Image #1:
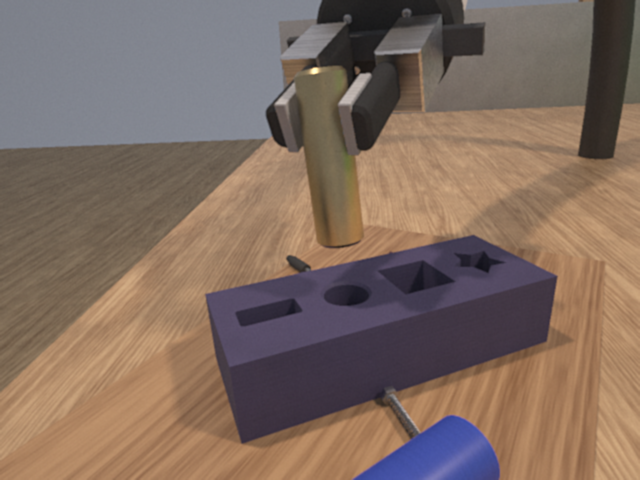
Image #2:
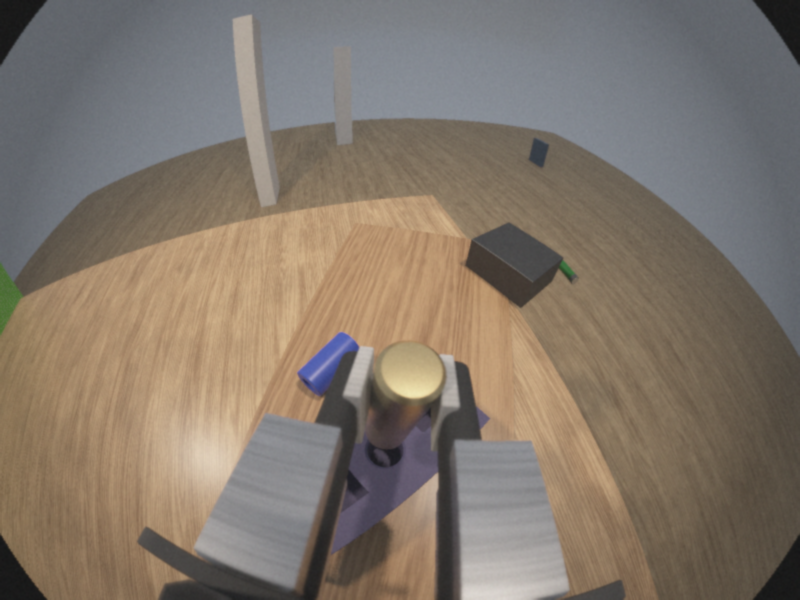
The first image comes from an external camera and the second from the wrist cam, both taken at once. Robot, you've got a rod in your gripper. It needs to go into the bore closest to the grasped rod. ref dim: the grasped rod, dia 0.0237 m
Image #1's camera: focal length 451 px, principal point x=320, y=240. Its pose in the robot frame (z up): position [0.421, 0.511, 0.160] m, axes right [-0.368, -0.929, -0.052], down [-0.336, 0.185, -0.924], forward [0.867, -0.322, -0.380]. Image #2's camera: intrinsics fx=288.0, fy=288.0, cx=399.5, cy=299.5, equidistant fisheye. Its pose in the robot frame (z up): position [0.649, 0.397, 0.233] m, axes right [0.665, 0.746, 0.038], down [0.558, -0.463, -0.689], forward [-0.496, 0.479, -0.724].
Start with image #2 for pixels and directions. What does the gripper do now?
Tilt the rod's top 6.3° to the left and 3.7° toward the top of the picture, pivoting on its tip. Shift the rod 4 mm toward the bottom of the picture. Then guide it straight in.
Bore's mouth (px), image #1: x=346, y=292
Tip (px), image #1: x=340, y=242
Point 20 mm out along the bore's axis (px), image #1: x=344, y=258
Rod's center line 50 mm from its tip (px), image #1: x=328, y=139
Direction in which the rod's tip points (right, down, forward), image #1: [0.13, 0.95, 0.28]
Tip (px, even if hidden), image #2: x=385, y=429
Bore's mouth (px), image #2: x=385, y=449
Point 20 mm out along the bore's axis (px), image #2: x=385, y=441
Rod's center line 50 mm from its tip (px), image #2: x=398, y=401
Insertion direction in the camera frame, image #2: [-0.04, 0.69, 0.72]
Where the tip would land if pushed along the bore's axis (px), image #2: x=386, y=443
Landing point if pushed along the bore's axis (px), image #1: x=342, y=296
